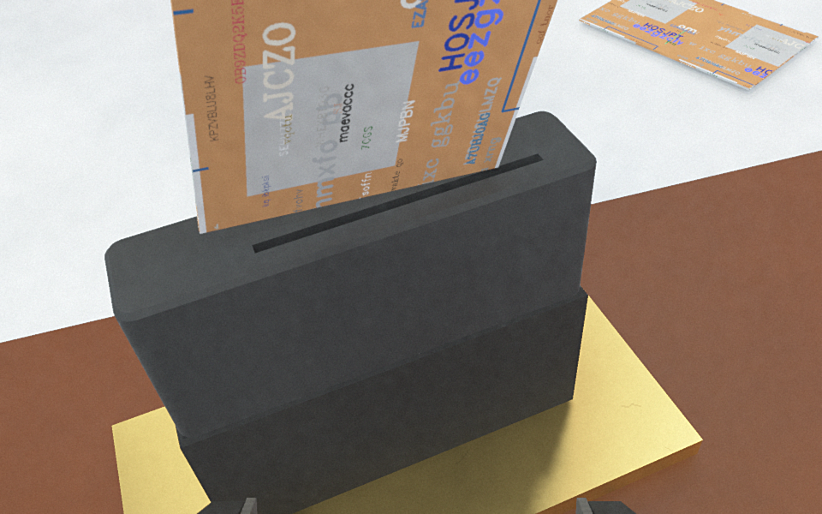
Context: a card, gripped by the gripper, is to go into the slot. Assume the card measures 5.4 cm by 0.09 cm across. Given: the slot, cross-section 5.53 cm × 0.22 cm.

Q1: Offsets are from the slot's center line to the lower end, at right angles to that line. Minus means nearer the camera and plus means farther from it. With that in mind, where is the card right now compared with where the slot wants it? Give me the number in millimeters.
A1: -3.4 mm
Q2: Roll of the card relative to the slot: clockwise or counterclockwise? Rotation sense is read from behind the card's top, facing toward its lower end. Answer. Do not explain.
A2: counterclockwise
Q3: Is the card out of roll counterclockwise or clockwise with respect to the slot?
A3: counterclockwise
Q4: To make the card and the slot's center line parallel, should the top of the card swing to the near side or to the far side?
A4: far side
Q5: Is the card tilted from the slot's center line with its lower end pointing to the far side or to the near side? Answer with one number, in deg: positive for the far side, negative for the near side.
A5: 9
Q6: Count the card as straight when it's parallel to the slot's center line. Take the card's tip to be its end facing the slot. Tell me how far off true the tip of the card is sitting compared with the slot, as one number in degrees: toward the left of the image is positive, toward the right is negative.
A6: 12°
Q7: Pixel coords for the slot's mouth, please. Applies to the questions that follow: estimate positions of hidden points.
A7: (403, 200)
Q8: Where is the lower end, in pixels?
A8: (359, 196)
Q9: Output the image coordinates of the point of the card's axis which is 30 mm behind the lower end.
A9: (380, 54)
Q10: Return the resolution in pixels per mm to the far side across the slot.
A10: 3.7
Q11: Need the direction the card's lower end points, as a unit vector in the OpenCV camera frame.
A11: [-0.16, 0.58, 0.80]
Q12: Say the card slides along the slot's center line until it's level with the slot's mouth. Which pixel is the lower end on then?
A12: (363, 219)
